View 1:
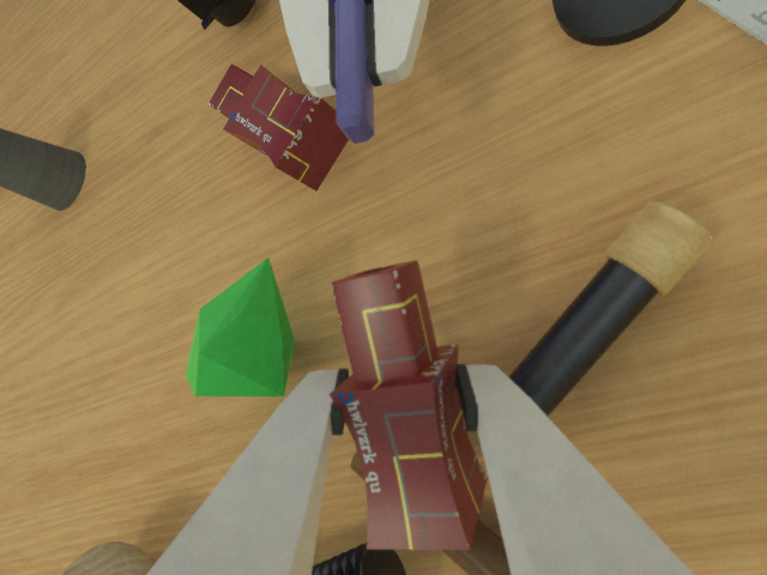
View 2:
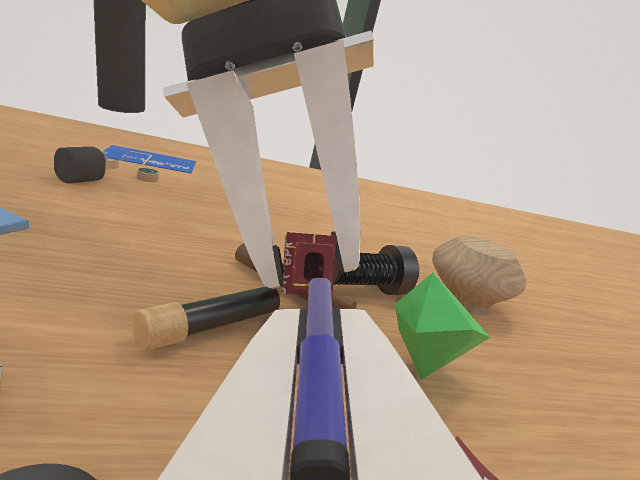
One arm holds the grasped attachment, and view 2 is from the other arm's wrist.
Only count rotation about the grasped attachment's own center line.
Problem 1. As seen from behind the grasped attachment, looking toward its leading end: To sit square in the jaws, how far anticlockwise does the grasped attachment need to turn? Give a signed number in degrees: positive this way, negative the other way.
-18
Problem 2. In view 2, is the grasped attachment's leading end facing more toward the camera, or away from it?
Toward
